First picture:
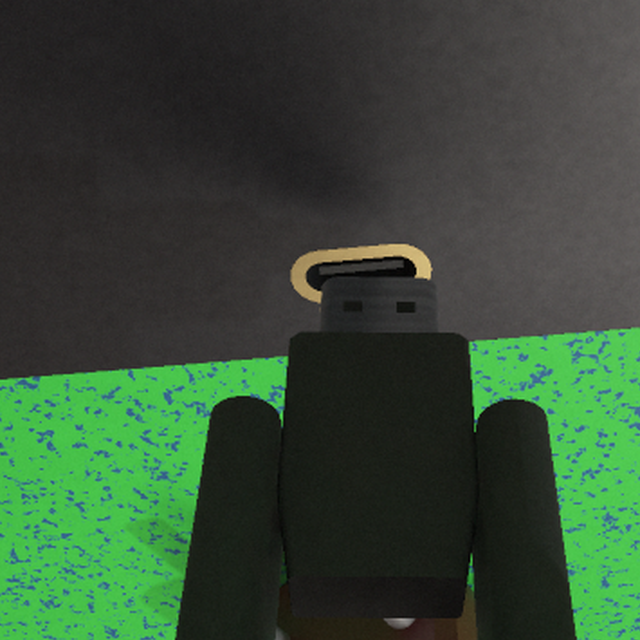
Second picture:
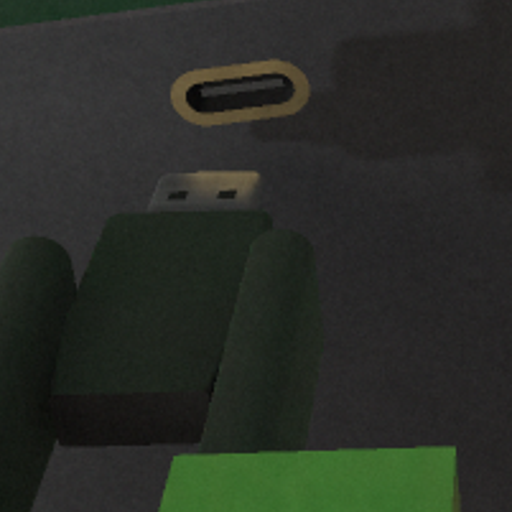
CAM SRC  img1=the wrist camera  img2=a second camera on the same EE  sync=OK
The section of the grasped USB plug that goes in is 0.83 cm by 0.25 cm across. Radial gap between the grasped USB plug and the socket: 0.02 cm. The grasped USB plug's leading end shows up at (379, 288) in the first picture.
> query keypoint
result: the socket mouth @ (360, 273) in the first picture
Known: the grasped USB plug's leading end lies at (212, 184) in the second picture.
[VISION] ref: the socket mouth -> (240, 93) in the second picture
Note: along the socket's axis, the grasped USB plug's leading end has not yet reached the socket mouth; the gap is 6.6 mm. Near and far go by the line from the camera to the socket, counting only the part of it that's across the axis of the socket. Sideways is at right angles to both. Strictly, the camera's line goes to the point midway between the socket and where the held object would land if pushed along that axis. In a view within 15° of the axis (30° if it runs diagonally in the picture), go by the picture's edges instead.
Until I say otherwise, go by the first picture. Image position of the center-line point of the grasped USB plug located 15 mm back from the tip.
(378, 448)

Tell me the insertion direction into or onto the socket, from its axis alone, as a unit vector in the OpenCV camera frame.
[0.01, -0.72, 0.70]

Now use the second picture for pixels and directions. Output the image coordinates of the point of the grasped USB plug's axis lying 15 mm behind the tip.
(171, 308)

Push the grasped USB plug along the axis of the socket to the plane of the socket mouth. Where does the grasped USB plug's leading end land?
(227, 135)

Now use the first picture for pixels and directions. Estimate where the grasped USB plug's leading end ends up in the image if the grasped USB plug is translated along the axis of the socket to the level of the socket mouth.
(380, 232)

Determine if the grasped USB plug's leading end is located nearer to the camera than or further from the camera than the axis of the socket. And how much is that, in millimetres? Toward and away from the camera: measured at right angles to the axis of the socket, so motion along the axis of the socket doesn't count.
4 mm nearer

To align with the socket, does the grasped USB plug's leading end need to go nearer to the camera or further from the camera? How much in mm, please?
4 mm further

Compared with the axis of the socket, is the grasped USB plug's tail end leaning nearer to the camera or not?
No

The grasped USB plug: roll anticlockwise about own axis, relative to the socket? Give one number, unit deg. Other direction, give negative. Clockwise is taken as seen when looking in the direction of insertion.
-7

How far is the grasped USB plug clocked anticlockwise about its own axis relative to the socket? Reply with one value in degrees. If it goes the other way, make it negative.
-7

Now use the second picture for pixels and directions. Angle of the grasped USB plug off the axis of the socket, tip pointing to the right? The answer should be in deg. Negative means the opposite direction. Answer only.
1
